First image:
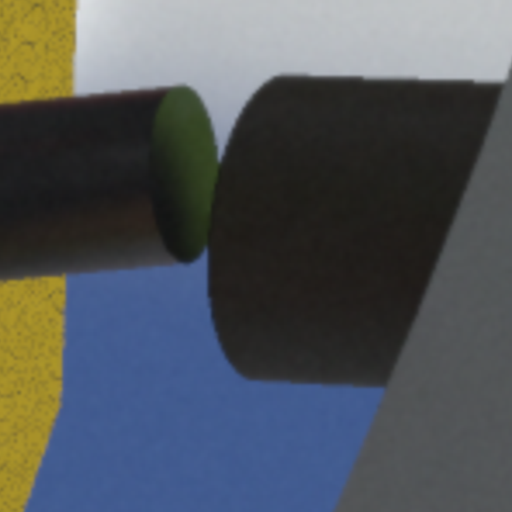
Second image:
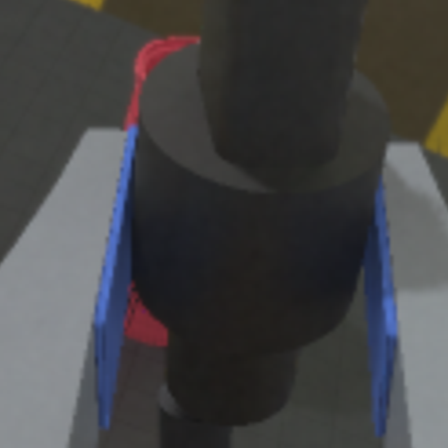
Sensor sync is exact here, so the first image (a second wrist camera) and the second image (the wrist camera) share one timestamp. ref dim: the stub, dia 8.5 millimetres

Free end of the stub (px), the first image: (185, 173)
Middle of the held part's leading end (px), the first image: (267, 224)
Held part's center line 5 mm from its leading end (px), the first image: (365, 228)
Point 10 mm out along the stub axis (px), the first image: (387, 154)
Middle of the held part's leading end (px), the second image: (229, 377)
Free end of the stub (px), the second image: (195, 395)
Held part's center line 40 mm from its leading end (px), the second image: (268, 91)
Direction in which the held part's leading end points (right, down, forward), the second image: [-0.15, 0.69, 0.70]
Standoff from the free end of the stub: 3.0 mm
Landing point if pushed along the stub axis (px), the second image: (228, 397)
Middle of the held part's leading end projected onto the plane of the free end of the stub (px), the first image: (208, 230)
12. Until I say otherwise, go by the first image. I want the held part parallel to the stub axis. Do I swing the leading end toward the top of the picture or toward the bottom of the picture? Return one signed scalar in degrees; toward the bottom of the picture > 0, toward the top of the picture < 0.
7.3
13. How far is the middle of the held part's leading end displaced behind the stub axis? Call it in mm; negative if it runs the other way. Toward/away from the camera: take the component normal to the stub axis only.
2.5
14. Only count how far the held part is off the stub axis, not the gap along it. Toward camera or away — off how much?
2.5 mm away from the camera.
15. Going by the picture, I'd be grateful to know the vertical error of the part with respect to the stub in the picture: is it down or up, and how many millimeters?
Down, 2.8 mm
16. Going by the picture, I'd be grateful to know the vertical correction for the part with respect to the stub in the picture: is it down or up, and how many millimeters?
Up, 2.8 mm
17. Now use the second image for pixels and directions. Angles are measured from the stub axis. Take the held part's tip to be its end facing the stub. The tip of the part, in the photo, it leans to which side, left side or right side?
left
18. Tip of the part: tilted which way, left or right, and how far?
3.9° to the left
